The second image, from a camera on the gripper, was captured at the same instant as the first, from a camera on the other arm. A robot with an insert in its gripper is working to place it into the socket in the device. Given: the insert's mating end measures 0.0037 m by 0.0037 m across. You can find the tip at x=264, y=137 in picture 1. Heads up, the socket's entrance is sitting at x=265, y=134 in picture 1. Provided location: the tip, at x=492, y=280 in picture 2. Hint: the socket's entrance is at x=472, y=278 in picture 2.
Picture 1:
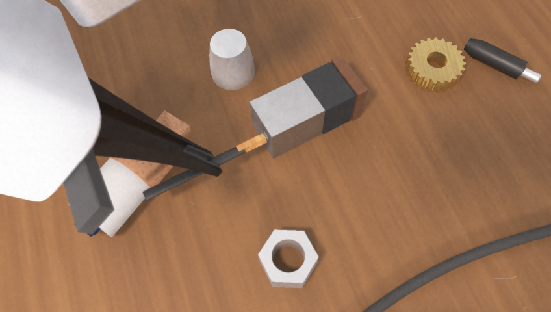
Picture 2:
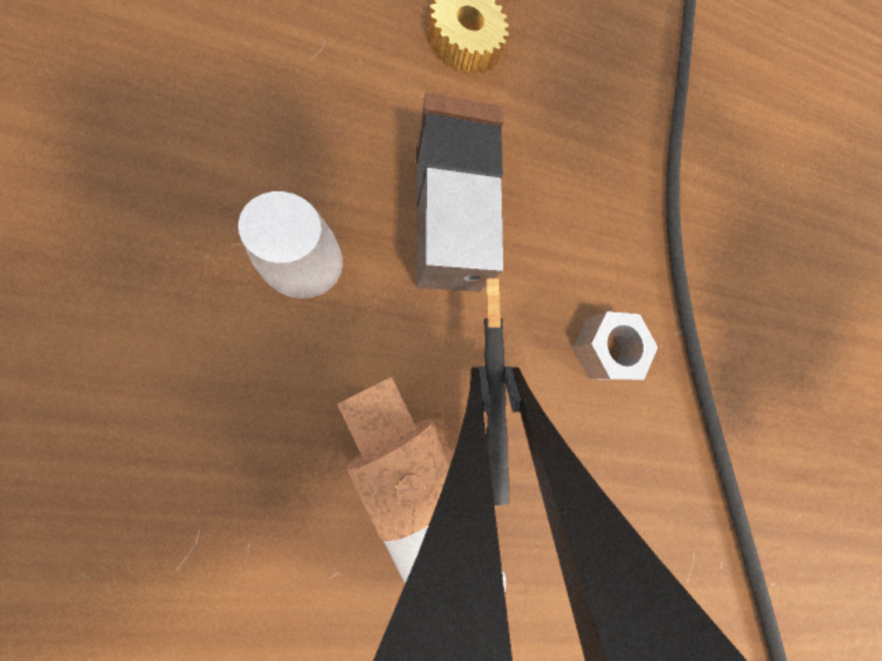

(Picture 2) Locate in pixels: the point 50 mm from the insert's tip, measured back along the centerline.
x=497, y=440

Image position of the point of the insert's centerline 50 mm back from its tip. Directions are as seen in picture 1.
x=177, y=180

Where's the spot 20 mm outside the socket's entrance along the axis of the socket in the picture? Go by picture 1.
x=232, y=151

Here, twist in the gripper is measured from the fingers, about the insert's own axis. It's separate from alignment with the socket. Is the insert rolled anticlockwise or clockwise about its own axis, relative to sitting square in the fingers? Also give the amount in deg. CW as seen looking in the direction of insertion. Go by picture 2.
Unclear from this view: probably between 19° clockwise and 29° anticlockwise. I'd look again from closer, or from another side.

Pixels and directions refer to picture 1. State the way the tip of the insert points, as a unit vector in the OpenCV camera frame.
[0.87, -0.44, 0.22]

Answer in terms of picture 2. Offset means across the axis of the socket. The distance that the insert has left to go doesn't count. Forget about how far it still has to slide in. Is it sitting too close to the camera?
Yes

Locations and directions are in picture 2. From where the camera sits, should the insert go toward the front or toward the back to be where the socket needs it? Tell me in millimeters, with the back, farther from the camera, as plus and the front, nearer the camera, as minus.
+5.2 mm

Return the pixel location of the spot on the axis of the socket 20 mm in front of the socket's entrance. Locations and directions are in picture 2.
x=472, y=335

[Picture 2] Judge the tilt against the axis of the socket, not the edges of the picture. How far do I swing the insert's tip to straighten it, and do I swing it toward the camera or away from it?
2°, toward the camera

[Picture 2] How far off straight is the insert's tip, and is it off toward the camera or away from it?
2°, away from the camera

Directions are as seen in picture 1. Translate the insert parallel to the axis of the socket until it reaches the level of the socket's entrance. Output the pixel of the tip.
x=269, y=135

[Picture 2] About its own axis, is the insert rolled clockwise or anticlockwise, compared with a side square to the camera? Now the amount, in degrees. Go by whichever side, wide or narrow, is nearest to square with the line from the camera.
Can't tell exactly from this view: probably between 16° clockwise and 40° anticlockwise. I'd look again from closer, or from another side.

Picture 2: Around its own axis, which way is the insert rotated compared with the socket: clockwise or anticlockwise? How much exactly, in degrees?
Can't tell exactly from this view: somewhere between 19° clockwise and 29° anticlockwise. I'd look again from closer, or from another side.

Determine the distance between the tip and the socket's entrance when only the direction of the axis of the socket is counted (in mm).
2.7 mm

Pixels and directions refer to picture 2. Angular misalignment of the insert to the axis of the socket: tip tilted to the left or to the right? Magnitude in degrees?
left, 1°

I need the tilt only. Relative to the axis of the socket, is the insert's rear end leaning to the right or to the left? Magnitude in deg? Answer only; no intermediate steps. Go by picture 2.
right, 1°

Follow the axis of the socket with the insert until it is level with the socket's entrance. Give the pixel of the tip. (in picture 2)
x=492, y=272
